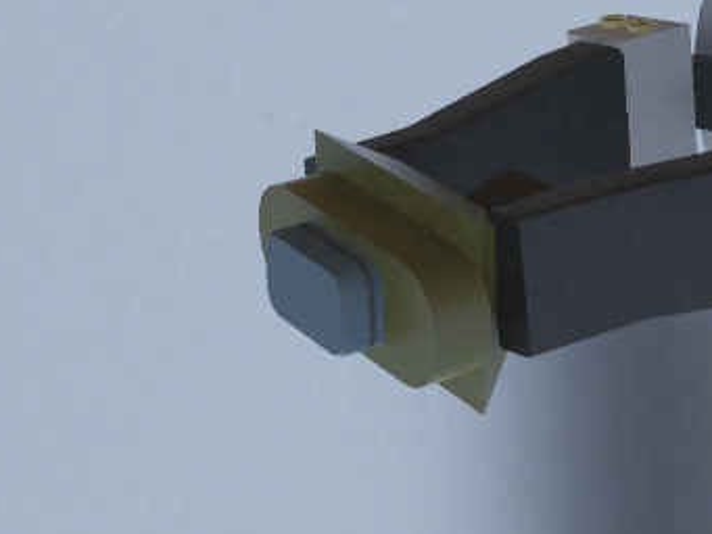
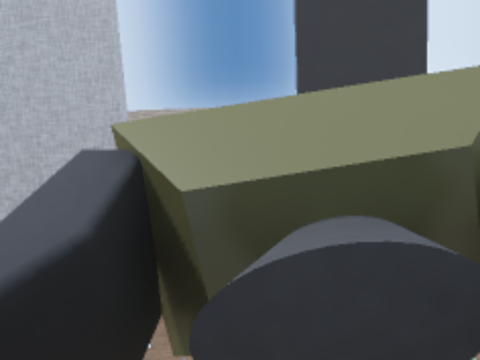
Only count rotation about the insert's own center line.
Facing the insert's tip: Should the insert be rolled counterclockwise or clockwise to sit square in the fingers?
counterclockwise

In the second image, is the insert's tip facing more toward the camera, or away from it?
away

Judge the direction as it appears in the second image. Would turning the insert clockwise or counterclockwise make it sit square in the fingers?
clockwise
